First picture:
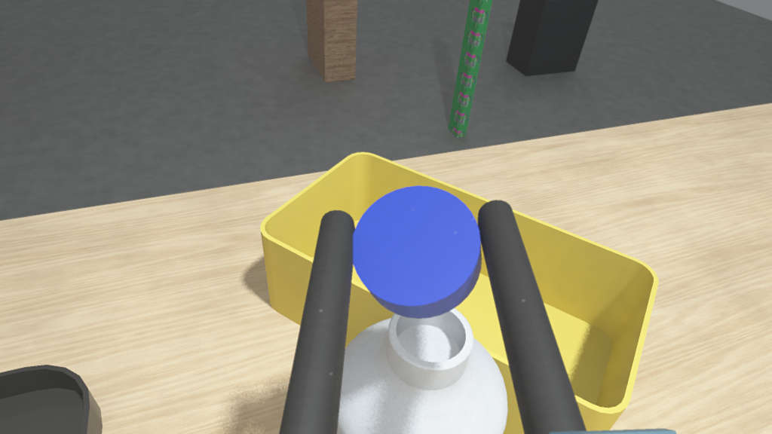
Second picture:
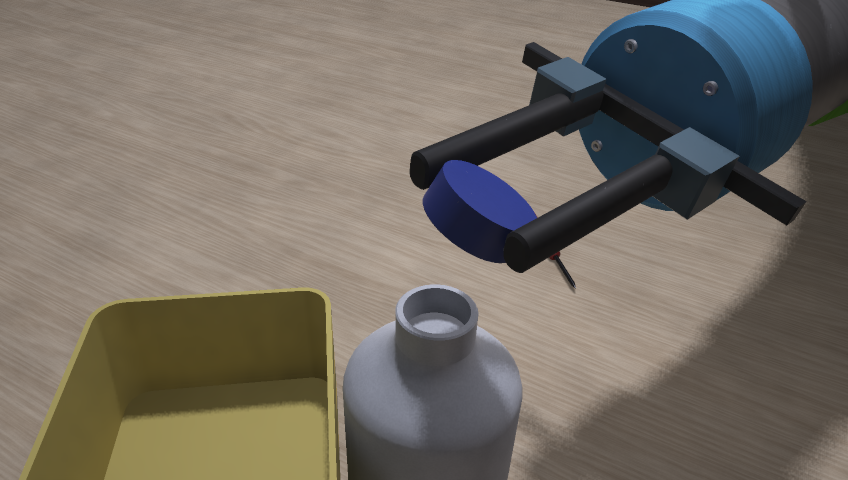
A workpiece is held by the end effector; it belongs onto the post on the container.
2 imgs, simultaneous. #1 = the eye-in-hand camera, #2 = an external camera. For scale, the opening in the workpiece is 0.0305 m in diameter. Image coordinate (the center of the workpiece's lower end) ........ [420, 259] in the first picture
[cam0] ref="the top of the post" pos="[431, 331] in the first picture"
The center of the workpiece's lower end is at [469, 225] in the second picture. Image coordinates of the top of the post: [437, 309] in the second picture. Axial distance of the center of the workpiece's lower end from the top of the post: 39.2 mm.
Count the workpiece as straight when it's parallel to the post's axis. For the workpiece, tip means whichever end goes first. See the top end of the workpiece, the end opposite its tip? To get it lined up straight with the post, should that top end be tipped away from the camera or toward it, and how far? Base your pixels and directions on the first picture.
Away from the camera, 26 degrees.

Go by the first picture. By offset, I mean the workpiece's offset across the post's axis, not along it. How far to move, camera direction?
5.8 mm away from the camera.
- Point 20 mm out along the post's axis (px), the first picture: [438, 293]
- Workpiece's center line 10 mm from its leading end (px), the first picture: [415, 246]
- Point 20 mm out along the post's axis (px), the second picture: [439, 265]
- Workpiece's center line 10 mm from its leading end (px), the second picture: [486, 202]
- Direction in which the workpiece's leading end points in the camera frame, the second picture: [-0.50, 0.73, 0.46]
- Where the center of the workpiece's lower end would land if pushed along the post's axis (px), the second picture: [461, 317]
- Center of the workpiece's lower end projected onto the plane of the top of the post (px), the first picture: [408, 340]

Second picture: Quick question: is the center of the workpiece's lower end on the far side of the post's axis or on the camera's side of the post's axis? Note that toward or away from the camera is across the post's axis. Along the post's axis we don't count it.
Camera's side

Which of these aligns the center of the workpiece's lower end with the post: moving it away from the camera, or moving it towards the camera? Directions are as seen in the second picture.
Away
